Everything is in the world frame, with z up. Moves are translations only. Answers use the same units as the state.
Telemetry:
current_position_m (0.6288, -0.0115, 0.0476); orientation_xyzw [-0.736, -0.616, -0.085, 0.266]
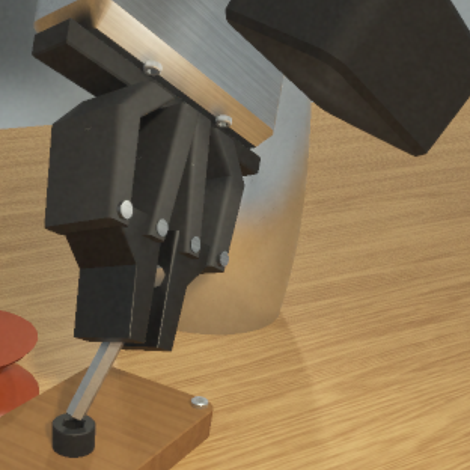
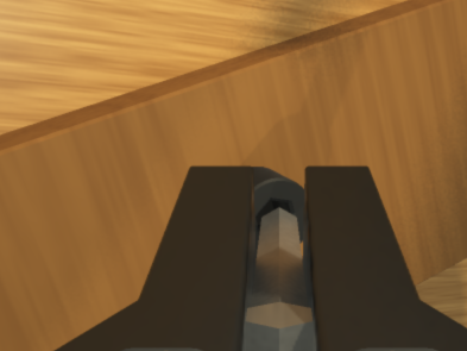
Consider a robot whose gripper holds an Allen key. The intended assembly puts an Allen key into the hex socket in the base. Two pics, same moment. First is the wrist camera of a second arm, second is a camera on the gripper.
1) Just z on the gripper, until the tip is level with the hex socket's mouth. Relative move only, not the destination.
(0.0000, 0.0000, -0.0023)
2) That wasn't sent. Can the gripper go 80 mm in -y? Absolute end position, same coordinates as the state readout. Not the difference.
(0.6288, -0.0915, 0.0476)
